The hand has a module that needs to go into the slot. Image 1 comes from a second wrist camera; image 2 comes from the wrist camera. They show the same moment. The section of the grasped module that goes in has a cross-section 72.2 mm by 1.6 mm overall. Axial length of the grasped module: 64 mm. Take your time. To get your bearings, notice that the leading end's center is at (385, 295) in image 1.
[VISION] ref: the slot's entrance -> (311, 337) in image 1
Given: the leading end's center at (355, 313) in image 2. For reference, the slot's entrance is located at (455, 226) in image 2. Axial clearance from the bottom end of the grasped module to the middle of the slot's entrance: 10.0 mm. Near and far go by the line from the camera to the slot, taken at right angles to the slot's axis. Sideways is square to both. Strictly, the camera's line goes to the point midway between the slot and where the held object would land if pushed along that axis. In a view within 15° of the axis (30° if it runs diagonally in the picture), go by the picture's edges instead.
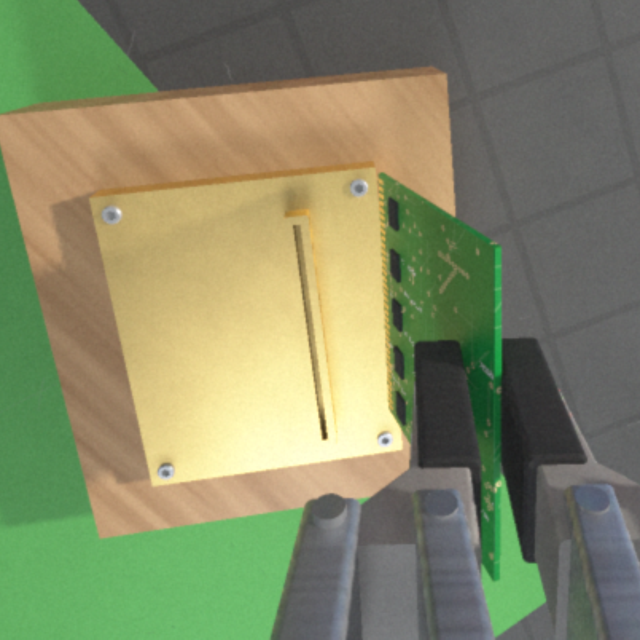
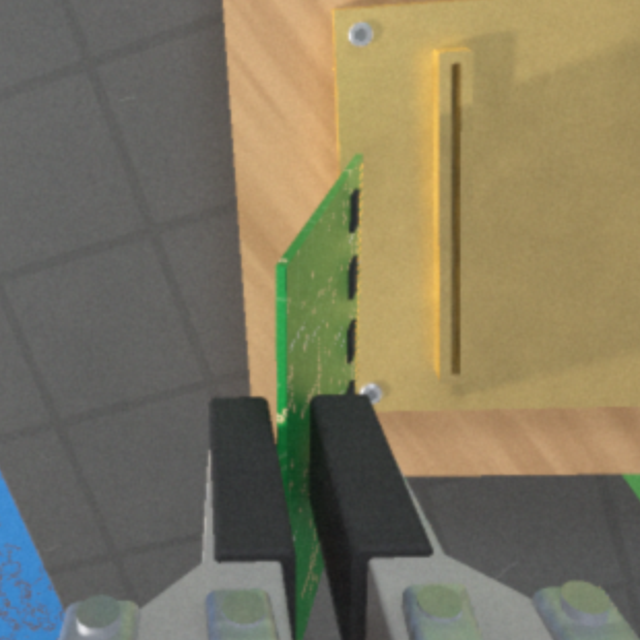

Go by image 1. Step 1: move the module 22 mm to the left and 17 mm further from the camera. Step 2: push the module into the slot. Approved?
Not yet. Tilt the module's rear end 15 degrees to the left, pivoting on its leading end. Roll it 3 degrees anticlockwise, as seen from its rear end. Then make that move, and slide it straight in.
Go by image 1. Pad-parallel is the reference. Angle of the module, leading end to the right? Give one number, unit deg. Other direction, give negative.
-21
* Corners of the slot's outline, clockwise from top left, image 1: (293, 228), (300, 227), (328, 437), (321, 438)
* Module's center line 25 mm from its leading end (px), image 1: (419, 335)
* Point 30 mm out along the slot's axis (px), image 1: (307, 396)
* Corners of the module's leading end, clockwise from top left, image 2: (355, 160), (363, 160), (355, 452), (348, 450)
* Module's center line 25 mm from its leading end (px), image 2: (333, 368)
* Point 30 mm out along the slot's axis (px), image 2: (490, 278)
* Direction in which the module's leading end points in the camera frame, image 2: [0.35, -0.26, 0.90]
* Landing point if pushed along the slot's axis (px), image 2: (351, 295)
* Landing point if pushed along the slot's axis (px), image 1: (383, 281)
